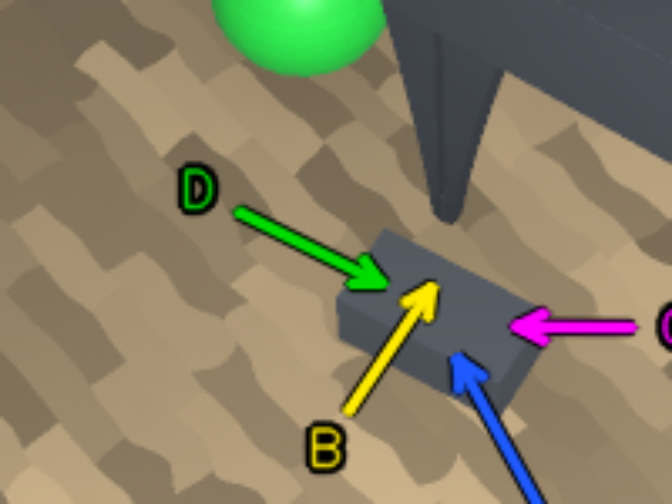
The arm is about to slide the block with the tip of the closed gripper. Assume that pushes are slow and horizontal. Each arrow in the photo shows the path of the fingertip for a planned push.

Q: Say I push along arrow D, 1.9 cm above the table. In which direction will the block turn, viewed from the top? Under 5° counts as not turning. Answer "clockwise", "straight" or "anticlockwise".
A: straight
